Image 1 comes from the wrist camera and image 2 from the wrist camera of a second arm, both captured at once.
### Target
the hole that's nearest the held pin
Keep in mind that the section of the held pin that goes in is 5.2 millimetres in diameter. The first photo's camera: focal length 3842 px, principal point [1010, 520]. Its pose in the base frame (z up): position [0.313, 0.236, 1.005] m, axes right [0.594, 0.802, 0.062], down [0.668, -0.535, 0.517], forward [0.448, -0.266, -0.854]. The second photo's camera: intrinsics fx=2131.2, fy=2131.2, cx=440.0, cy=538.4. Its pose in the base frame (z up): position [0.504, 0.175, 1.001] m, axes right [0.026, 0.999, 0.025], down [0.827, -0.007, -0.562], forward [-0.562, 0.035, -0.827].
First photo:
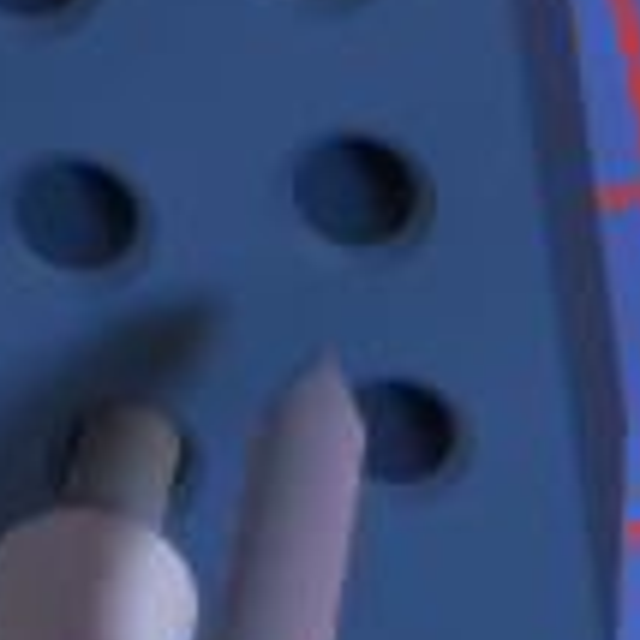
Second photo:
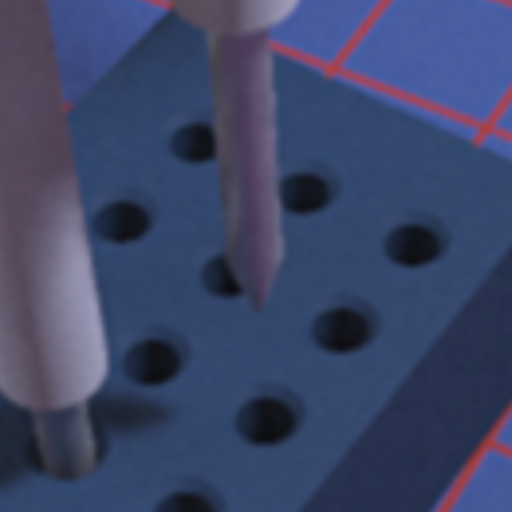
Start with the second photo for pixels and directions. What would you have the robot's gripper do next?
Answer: It's lined up and straight, so slide it straight in.
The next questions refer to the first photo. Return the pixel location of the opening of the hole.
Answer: [353, 201]
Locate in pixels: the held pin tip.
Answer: [323, 354]
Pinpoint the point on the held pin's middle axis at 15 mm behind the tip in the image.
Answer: [293, 516]
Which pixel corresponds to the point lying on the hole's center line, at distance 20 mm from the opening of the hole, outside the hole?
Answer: [317, 392]
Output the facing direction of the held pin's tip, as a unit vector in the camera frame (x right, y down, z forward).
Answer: [-0.06, -0.52, 0.85]
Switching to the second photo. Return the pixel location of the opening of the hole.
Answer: [264, 414]
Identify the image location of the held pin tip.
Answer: [257, 309]
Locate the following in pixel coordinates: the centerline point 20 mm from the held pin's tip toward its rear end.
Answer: [247, 162]
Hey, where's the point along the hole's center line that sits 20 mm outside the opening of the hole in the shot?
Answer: [255, 285]
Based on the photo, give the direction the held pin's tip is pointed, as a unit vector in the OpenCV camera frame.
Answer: [-0.02, 0.56, 0.83]
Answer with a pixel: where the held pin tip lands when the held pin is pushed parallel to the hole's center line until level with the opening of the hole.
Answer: [265, 413]
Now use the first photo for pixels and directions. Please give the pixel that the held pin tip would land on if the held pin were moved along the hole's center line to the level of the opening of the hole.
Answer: [352, 199]
